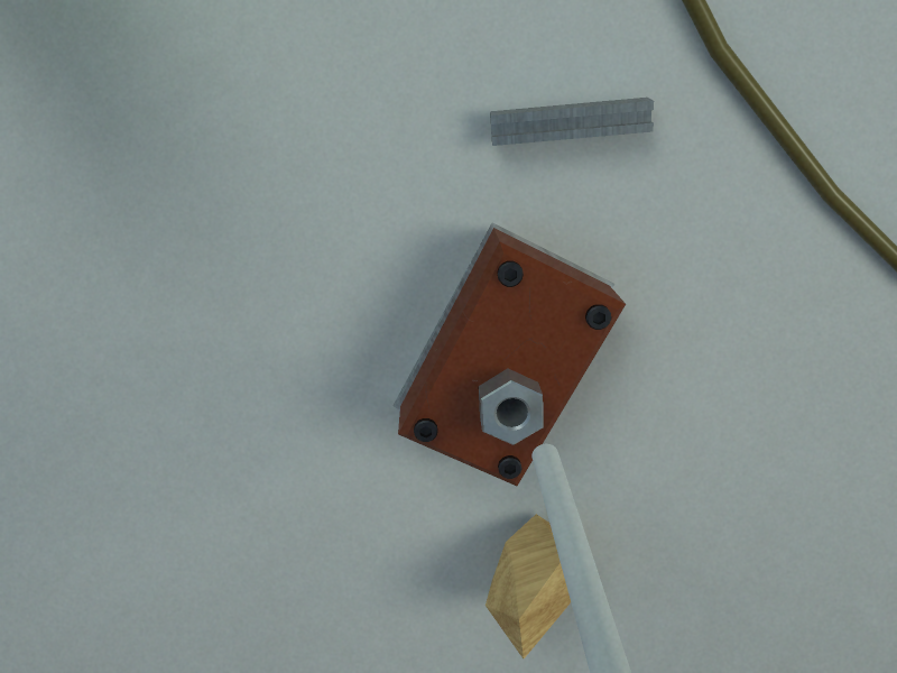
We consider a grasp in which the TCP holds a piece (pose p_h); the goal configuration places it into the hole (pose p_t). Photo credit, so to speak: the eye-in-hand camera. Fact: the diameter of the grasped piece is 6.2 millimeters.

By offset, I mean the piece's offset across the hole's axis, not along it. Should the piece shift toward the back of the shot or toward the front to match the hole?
Toward the front

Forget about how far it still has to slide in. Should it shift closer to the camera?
Yes

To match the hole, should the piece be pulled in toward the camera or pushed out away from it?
Pulled in

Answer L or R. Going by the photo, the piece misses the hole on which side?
R

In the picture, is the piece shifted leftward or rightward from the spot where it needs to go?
It's shifted rightward.

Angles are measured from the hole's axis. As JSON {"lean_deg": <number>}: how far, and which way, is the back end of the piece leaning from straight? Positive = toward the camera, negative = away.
{"lean_deg": -4.5}
